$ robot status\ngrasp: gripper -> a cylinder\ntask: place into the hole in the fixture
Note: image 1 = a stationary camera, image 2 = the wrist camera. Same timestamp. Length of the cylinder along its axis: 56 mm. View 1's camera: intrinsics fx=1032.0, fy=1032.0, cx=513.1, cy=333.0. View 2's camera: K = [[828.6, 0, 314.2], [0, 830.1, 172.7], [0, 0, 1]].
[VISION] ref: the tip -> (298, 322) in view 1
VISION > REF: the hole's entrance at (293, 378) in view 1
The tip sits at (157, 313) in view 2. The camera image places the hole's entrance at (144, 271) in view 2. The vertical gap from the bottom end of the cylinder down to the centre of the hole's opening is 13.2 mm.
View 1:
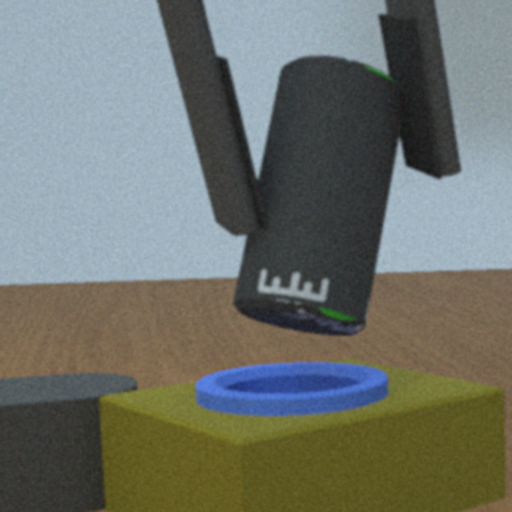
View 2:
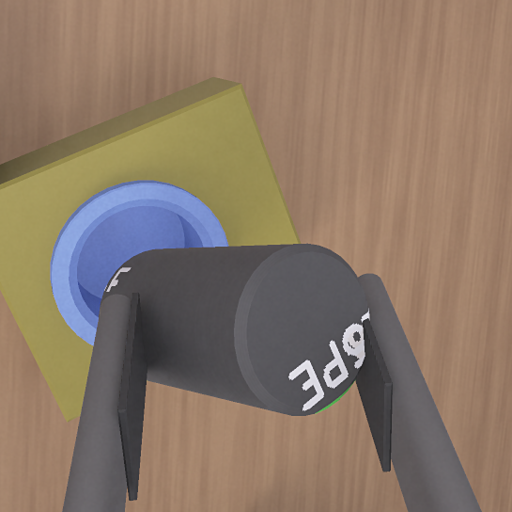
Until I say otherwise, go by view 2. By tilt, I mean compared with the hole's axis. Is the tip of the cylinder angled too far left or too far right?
Too far left
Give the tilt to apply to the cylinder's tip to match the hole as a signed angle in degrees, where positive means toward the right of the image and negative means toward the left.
+15.9°
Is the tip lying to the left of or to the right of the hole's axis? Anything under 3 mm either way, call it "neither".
neither
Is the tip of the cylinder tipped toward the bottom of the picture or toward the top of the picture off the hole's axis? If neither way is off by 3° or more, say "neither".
Down
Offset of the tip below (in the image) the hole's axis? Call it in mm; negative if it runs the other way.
+6
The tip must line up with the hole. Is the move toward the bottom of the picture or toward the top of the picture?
Up
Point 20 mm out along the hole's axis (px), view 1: (290, 288)
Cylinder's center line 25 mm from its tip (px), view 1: (319, 211)
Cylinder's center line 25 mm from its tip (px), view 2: (216, 319)
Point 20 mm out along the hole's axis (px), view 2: (163, 297)
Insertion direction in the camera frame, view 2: [-0.38, -0.17, 0.91]
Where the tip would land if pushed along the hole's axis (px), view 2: (146, 295)
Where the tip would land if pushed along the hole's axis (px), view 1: (300, 382)
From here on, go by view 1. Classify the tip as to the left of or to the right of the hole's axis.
Right
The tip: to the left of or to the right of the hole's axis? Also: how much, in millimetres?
Right, 1 mm
